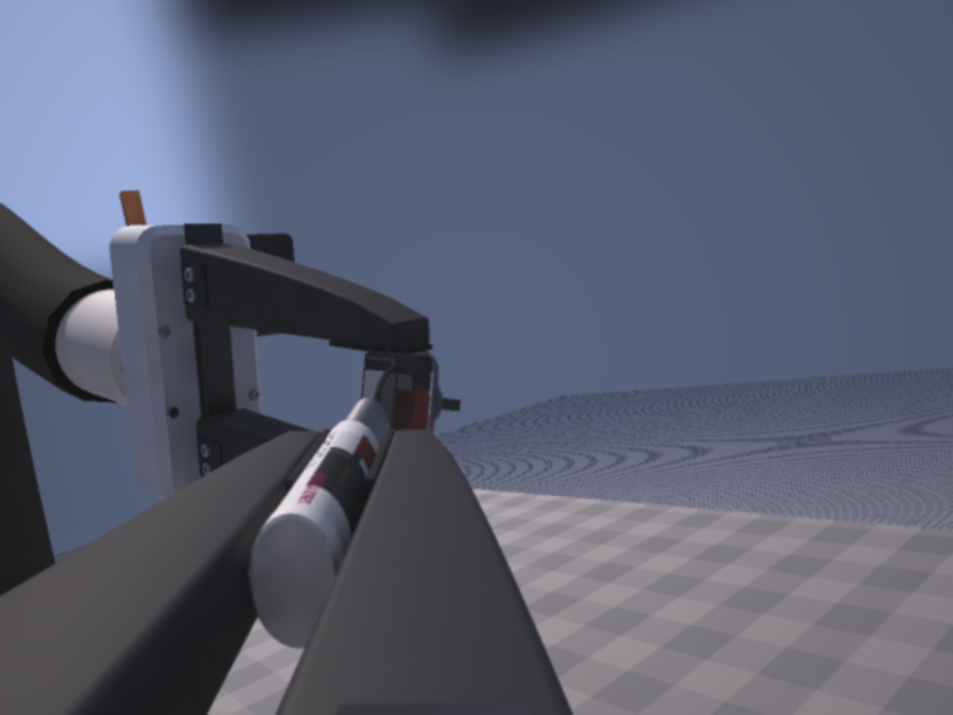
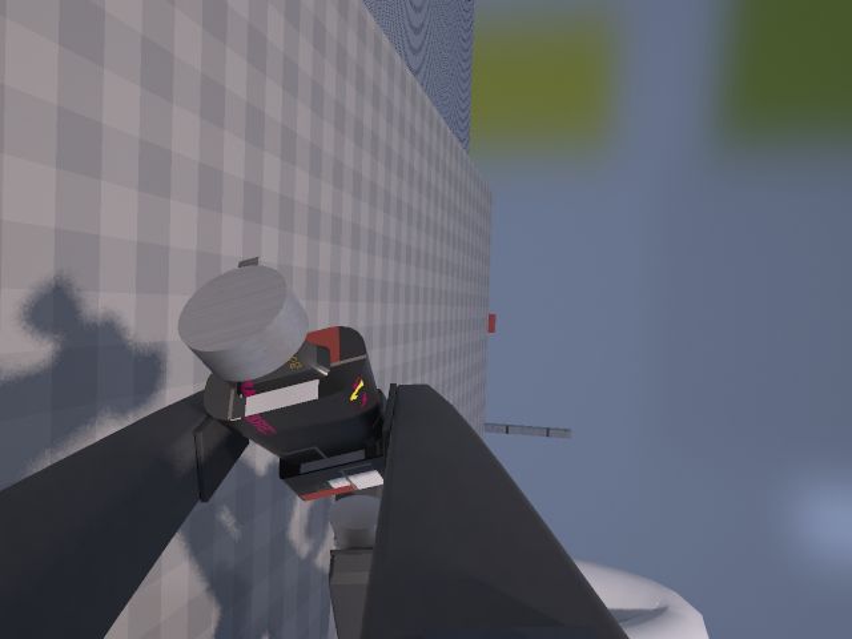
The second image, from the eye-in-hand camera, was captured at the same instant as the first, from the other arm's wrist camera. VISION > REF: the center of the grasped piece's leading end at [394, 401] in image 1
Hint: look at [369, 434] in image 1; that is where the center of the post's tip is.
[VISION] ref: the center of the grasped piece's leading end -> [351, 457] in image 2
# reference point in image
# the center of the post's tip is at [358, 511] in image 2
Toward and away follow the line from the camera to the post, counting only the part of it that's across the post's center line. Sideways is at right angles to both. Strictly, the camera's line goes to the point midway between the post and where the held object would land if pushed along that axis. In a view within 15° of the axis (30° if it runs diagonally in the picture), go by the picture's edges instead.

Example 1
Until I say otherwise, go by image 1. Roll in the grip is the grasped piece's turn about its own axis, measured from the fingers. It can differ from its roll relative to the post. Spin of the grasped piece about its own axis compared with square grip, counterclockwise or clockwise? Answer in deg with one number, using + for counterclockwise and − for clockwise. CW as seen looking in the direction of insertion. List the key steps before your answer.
Across its leading end, its midline runs from [390, 449] to [398, 353]
Square in the fingers, that would run from [394, 449] to [394, 353]
So it's rolled about 5° counterclockwise
Answer: 5
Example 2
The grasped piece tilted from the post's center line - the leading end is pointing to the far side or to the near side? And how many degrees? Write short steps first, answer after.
Leading end at [394, 401]
50 mm back along its center line: [411, 401]
If it were straight, that would be at [410, 366]
The difference has a component of 29.7 px to the far side
At about 2.66 px/mm, that's 29.7 / 2.66 = 11.2 mm
Its rear end leans asin(11.2 / 50) = 13° that way, so its leading end points to the near side
Answer: 13° to the near side
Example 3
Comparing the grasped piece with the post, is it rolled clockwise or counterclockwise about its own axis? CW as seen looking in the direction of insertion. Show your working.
Across its leading end, its midline runs from [390, 449] to [398, 353]
Matched to the post, that would run from [394, 449] to [394, 353]
So it's rolled about 5° counterclockwise
Answer: Counterclockwise
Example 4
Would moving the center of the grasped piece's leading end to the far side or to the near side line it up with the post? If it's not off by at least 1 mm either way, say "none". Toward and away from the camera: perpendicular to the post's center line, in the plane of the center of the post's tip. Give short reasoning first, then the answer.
Image 1: leading end at [394, 401], post at [369, 434]
Image 2: leading end at [351, 457], post at [358, 511]
Let g be the gap along the axis, d the offset away from image 1's camera, and s the offset to the right in image 1
s ≈ 2.2 mm
In image 1 it looks 12.0 mm out along the axis: 0.33 g - 0.94 d + 0.02 s = 12.0
In image 2 it looks 1.3 mm across the axis (right is positive): -0.98 d - 0.2 s = 1.3
Solving: g = 31.2 mm, d = -1.8 mm
Answer: Far side
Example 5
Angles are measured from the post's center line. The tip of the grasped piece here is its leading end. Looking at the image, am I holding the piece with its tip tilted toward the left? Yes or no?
Yes
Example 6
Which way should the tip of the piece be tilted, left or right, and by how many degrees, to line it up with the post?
Right, 7 degrees
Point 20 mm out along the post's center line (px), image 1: [380, 413]
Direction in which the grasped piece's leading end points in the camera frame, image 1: [-0.01, -0.06, -1.00]
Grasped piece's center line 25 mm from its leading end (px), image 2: [315, 411]
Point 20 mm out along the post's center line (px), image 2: [352, 484]
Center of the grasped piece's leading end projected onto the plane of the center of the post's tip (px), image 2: [361, 503]
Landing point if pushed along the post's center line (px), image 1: [380, 432]
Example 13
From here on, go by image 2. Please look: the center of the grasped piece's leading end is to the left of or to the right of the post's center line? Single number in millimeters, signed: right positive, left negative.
1.3
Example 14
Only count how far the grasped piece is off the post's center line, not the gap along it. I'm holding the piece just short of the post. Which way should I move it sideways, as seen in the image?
Left.
